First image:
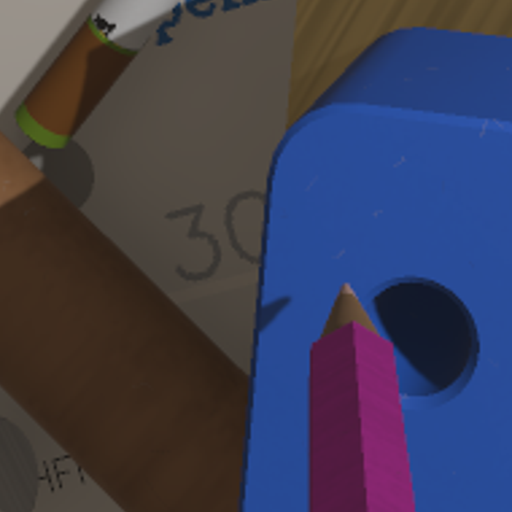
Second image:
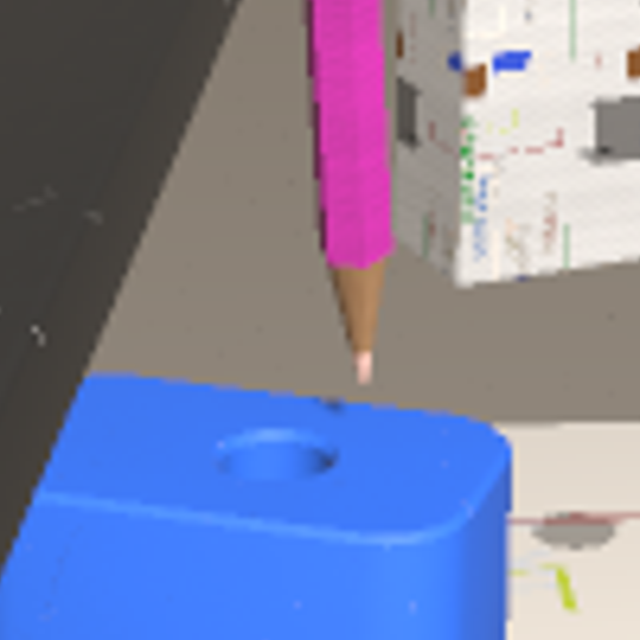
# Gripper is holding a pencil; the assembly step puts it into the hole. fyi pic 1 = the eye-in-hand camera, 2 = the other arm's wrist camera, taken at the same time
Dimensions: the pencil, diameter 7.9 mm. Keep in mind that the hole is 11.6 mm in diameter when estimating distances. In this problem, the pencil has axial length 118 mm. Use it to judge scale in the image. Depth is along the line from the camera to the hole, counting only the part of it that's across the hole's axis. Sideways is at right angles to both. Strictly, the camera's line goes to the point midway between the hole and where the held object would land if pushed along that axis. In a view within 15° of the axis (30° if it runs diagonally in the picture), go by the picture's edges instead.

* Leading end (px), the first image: x=345, y=287
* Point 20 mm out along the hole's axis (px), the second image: x=279, y=270
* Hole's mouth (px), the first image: x=412, y=343
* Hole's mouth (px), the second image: x=275, y=454
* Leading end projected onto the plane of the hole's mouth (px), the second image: x=362, y=441
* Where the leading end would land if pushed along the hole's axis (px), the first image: x=360, y=261
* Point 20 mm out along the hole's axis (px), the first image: x=371, y=444
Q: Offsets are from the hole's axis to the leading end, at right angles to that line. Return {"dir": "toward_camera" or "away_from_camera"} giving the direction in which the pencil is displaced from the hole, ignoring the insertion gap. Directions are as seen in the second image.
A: {"dir": "away_from_camera"}
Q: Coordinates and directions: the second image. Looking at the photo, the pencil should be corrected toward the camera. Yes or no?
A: Yes
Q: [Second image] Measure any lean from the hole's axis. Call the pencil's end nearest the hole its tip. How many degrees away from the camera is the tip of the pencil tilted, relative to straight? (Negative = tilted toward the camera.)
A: 14°
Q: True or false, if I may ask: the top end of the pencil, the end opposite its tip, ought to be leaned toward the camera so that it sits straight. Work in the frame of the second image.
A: False
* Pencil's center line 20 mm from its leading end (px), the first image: x=351, y=387
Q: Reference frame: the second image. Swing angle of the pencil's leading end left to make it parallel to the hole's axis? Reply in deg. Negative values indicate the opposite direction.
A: 4
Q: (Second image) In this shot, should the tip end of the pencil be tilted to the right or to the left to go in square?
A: It should be tilted to the left.
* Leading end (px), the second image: x=363, y=380
